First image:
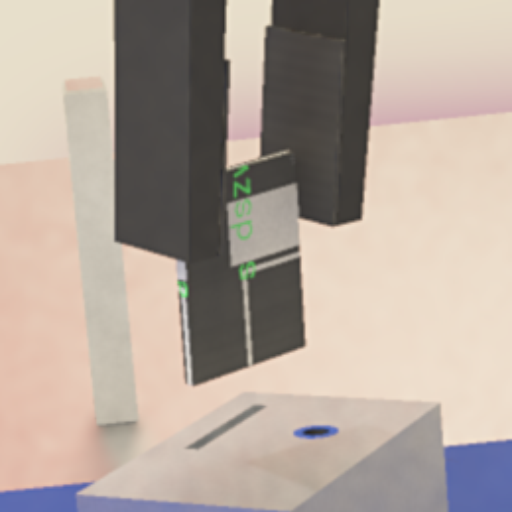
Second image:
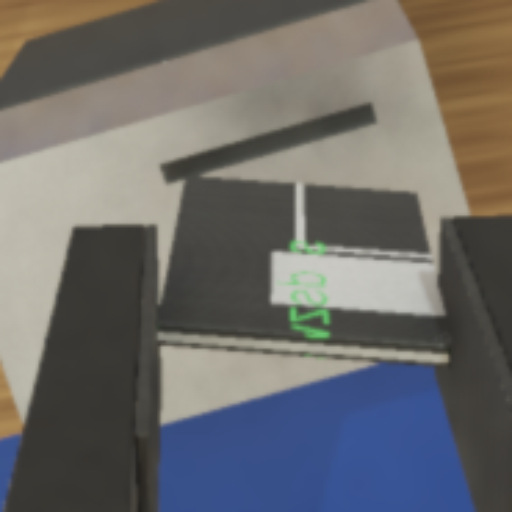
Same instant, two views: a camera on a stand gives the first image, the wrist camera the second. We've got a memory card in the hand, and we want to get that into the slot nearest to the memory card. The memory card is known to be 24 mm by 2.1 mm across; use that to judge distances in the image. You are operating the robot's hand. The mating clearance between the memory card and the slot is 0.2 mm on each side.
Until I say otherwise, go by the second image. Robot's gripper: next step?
Tilt the memory card's tail end 2.2° right and 3.3° to the near side, pivoting on its leading end. Roll it 20.6° counterclockwise, as seen from its tail end. Shift the memory card 2.9 mm left and 2.6 mm to the near side. Then slide it straight in.
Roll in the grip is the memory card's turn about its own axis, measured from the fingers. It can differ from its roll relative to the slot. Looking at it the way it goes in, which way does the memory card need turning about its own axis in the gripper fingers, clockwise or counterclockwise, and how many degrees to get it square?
4.2° counterclockwise
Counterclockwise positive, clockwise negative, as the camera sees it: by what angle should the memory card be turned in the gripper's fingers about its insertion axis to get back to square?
4.2°
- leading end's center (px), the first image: [246, 365]
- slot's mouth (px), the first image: [227, 426]
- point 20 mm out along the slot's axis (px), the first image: [216, 302]
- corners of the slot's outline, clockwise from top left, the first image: [183, 448], [254, 404], [268, 405], [198, 449]
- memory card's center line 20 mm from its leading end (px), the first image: [238, 242]
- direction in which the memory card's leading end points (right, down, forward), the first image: [0.08, 0.96, 0.27]
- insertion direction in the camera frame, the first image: [0.10, 0.97, 0.20]
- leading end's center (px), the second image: [300, 192]
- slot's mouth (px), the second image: [268, 143]
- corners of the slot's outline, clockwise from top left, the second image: [158, 164], [371, 101], [378, 123], [165, 185]
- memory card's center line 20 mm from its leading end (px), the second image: [301, 279]
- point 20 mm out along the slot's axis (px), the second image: [271, 206]
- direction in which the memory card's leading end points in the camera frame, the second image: [0.04, -0.21, 0.98]
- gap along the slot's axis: 9.4 mm
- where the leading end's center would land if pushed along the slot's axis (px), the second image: [296, 164]
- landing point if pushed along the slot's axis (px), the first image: [251, 423]
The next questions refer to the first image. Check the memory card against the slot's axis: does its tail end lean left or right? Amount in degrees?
1.1° right
